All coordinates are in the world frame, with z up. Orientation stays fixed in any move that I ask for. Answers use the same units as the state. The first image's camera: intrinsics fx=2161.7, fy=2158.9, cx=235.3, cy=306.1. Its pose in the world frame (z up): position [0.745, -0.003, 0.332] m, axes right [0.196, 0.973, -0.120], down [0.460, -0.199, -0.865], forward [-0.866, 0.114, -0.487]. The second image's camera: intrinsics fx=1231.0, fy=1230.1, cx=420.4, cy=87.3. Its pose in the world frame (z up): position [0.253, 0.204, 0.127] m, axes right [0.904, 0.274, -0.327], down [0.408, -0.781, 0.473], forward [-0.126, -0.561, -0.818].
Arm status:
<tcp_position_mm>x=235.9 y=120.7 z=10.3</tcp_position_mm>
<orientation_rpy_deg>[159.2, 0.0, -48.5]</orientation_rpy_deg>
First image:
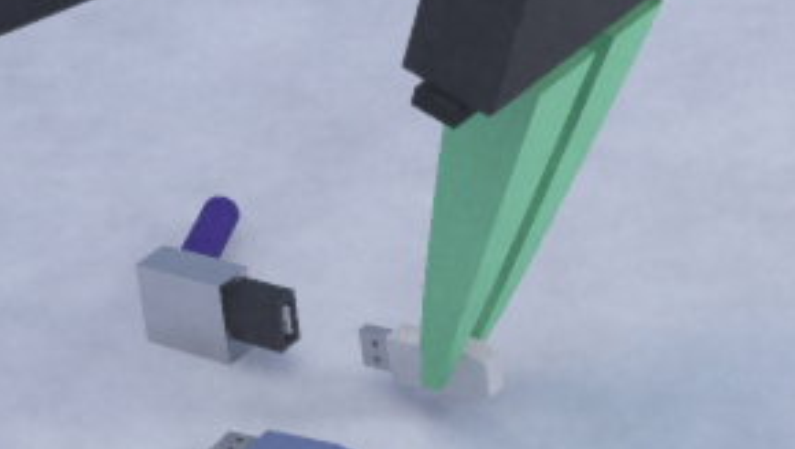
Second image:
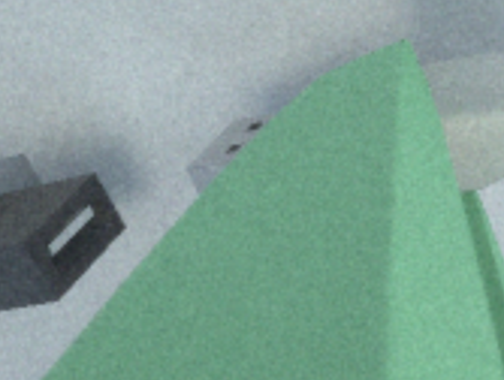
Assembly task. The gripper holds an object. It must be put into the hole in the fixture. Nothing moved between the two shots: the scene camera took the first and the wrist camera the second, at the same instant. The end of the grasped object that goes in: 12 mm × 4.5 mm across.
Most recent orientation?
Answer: [159.2, 0.0, -48.5]
